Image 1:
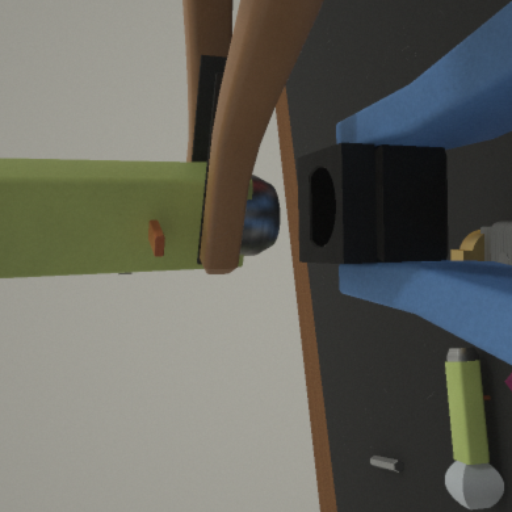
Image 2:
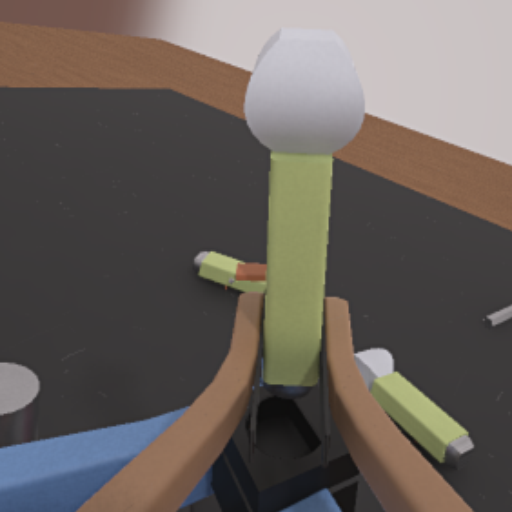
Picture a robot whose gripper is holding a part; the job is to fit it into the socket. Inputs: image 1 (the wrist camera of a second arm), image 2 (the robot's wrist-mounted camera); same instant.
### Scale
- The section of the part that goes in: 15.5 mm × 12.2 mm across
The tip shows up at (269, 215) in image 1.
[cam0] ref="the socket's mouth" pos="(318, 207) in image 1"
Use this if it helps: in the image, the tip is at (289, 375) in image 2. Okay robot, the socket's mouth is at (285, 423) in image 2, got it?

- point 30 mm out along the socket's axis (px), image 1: (166, 206)
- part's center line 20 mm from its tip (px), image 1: (165, 216)
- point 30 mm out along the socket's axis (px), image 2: (296, 294)
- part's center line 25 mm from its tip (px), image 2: (295, 265)
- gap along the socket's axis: 10.1 mm
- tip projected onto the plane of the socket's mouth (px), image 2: (286, 416)
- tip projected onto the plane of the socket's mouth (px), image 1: (317, 215)
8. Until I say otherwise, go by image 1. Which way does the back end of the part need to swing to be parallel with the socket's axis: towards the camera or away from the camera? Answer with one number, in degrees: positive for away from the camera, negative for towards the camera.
1.2
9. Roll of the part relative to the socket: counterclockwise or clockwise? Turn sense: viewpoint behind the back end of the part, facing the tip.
clockwise
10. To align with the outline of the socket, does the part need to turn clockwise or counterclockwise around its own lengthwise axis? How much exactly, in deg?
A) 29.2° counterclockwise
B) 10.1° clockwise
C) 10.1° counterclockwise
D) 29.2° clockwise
A
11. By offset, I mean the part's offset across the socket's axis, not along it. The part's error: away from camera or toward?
Away from the camera.
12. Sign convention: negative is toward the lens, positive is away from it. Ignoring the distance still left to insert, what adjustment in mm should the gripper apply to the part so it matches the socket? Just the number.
-0.9
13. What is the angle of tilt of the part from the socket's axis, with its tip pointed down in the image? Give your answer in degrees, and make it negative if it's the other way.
-0.7
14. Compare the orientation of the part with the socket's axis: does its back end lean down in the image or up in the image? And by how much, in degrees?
0.7° down
